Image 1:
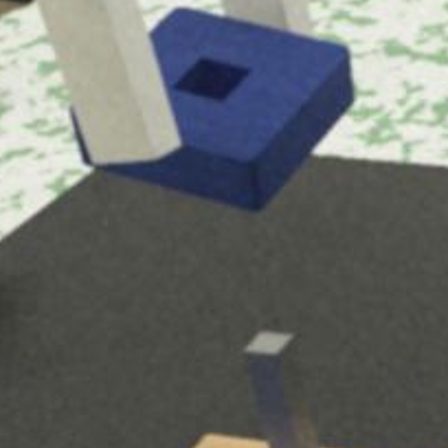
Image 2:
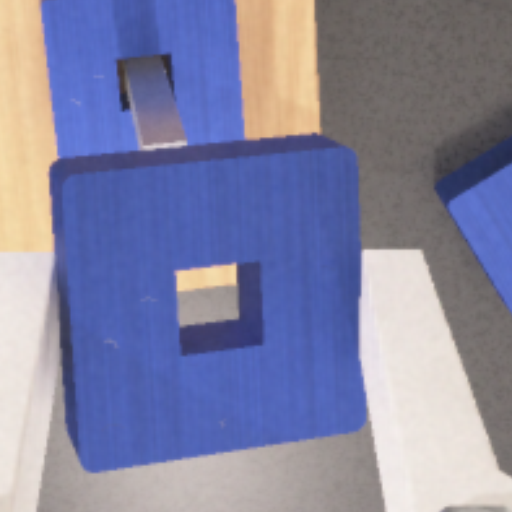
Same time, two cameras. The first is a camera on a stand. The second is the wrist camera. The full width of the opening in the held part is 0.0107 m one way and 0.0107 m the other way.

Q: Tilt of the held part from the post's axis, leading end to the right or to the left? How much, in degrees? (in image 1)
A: 3° left

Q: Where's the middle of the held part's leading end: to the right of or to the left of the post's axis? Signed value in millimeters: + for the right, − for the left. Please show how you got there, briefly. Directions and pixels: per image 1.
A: Leading end at (221,131), post at (268,343)
Gap along the axis ≈ 44.5 mm
Pushed straight on, it lands at (271,342)
Its miss has a component of 2.9 px to the right
Scale that way ≈ 5.15 px/mm
Offset = 2.9 / 5.15 = 0.6 mm
Answer: +0.6

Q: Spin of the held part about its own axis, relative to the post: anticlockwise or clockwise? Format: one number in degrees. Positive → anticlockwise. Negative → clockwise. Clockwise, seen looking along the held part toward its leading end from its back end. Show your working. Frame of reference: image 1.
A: Across its leading end, its midline runs from (134,108) to (311,155)
Matched to the post, that would run from (131,111) to (313,152)
So it's rolled about 3° clockwise
Answer: -3

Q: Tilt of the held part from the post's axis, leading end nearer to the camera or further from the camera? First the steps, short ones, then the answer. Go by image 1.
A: Leading end at (221,131)
10 mm back along its center line: (213,84)
If it were straight, that would be at (208,79)
The difference has a component of 4.5 px nearer to the camera
At about 2.06 px/mm, that's 4.5 / 2.06 = 2.2 mm
Its back end leans asin(2.2 / 10) = 13° that way, so its leading end points further from the camera
Answer: further
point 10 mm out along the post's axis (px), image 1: (257,298)
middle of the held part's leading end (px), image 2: (197,284)
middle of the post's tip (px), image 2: (167,163)
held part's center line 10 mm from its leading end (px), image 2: (218,306)
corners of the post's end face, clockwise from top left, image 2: (143,145), (187,140), (190,181), (147,186)
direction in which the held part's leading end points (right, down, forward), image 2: [-0.25, -0.12, 0.96]
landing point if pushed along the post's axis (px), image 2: (165,161)

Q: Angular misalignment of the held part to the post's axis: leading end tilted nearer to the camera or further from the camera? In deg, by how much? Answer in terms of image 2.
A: 8° further

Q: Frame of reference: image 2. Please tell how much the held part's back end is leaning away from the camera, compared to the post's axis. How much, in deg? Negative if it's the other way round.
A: -8
